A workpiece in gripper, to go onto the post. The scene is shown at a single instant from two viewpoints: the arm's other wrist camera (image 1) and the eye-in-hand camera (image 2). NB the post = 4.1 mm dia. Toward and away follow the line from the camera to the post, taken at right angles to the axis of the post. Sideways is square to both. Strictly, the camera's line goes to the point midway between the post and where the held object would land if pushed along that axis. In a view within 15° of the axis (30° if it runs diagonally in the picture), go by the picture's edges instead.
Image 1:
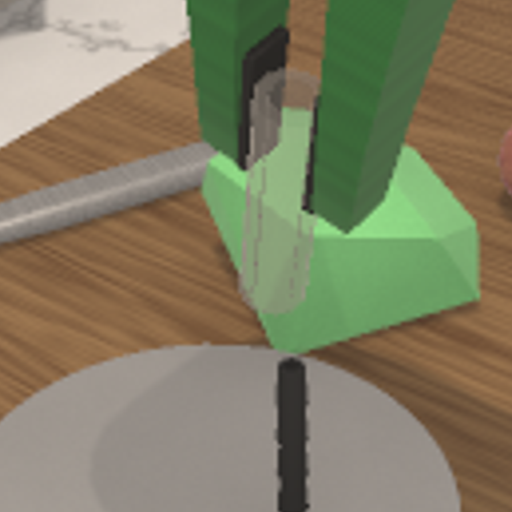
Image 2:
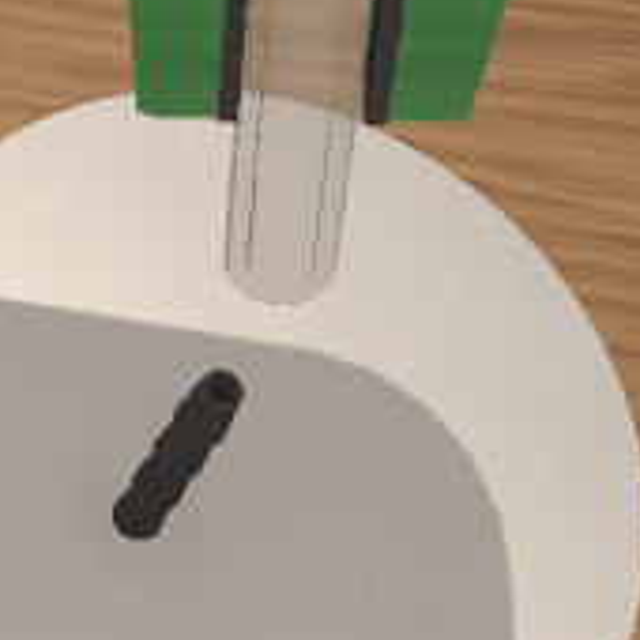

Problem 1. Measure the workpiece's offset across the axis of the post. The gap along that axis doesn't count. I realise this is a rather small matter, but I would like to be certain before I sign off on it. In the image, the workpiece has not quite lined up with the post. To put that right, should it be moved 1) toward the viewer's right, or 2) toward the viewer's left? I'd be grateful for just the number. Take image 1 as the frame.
1

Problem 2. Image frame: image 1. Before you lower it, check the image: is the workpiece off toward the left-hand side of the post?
Yes
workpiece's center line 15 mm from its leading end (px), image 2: [295, 111]
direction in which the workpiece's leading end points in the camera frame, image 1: [-0.01, 0.58, 0.81]
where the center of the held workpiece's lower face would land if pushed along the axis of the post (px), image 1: [274, 379]
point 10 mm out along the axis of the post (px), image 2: [263, 327]
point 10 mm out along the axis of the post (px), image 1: [290, 300]
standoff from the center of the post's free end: 13.4 mm
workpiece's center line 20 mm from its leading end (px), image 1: [284, 170]
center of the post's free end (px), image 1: [291, 366]
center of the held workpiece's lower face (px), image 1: [272, 289]
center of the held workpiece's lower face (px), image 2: [279, 262]

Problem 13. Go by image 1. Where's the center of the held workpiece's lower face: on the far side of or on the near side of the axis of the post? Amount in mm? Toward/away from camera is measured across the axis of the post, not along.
2.4 mm to the near side

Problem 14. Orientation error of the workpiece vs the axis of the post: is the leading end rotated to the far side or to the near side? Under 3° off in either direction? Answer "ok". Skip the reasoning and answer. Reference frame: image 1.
far side

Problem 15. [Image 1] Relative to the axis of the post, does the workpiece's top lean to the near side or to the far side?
near side
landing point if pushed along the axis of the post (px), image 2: [223, 349]
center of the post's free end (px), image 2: [222, 389]

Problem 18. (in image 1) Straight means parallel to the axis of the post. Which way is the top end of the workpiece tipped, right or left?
It's tipped right.

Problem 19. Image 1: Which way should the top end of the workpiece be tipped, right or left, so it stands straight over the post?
It should be tipped left.
